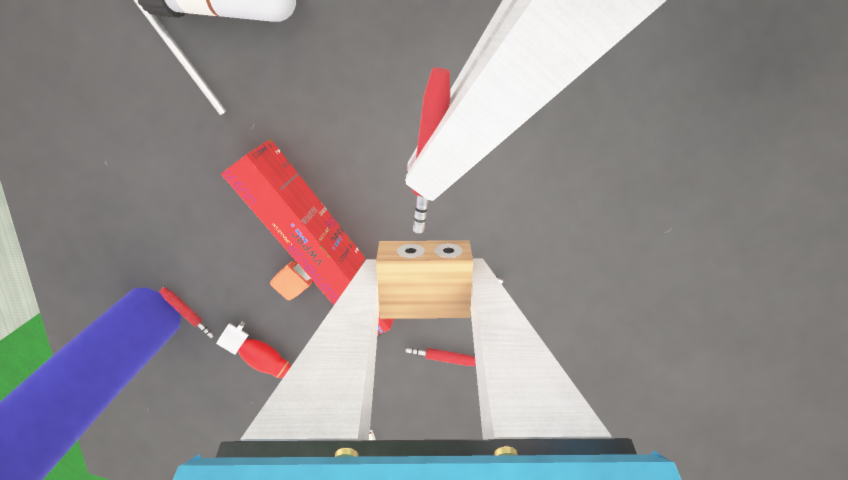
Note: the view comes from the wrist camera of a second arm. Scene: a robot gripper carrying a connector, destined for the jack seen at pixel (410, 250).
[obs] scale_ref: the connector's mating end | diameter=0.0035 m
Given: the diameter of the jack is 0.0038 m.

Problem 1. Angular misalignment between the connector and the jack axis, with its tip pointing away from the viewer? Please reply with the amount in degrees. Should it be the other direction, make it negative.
5.2
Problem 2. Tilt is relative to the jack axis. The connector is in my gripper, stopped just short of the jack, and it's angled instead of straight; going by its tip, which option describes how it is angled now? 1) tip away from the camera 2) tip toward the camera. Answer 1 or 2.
1
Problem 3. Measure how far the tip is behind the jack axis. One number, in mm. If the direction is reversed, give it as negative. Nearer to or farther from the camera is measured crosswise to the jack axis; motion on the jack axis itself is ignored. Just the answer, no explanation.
-6.1
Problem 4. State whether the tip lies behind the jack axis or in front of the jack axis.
In front
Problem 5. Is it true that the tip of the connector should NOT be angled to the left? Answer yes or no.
yes
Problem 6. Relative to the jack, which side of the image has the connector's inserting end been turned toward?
Left
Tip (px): (418, 231)
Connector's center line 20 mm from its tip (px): (426, 172)
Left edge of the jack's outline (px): (404, 250)
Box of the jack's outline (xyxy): [404, 247, 416, 253]
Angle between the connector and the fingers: 31.5°
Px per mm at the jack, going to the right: 3.0
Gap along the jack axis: 10.4 mm
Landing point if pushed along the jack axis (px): (418, 260)
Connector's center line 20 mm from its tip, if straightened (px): (417, 169)
